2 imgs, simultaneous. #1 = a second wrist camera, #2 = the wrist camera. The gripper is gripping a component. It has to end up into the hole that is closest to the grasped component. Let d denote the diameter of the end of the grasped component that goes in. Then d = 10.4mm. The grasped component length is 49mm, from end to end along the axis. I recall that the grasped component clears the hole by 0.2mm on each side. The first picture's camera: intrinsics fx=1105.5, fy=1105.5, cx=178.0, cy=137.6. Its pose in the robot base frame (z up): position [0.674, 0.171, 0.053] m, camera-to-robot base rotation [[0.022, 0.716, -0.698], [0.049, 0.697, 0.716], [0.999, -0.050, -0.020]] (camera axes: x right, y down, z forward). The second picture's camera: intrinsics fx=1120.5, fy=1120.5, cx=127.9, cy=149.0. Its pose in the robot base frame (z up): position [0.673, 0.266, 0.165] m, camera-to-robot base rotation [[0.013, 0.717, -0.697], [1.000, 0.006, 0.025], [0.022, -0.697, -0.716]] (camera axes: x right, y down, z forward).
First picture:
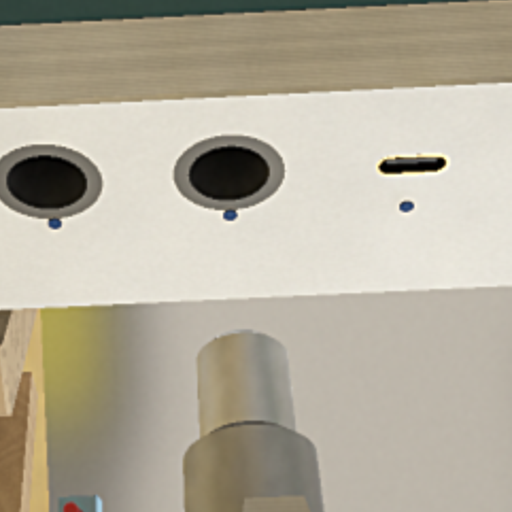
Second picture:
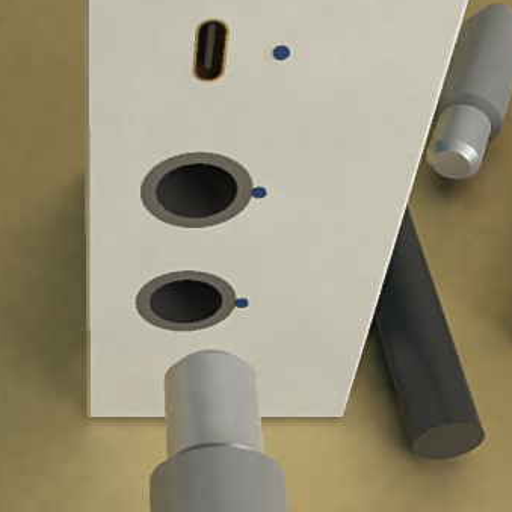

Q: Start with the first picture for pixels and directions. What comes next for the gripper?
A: It's lined up and straight, so push it straight in.

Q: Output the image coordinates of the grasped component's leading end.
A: (241, 347)

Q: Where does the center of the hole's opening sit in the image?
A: (229, 173)

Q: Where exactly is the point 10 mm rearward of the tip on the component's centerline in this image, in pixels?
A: (247, 425)

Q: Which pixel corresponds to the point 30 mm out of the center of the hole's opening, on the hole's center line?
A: (243, 370)

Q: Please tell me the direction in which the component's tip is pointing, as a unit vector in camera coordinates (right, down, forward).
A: [-0.03, -0.71, 0.70]

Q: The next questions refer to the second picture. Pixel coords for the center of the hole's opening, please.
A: (196, 191)

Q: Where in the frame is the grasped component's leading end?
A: (209, 367)

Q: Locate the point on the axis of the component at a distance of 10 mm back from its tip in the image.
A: (214, 446)

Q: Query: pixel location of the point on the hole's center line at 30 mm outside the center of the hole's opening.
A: (211, 390)

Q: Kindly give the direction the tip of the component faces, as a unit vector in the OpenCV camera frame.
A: [-0.01, -0.71, 0.70]

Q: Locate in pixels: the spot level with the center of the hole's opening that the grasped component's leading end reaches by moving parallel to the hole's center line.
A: (195, 191)

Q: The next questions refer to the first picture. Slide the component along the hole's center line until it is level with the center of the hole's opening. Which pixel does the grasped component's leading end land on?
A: (228, 173)
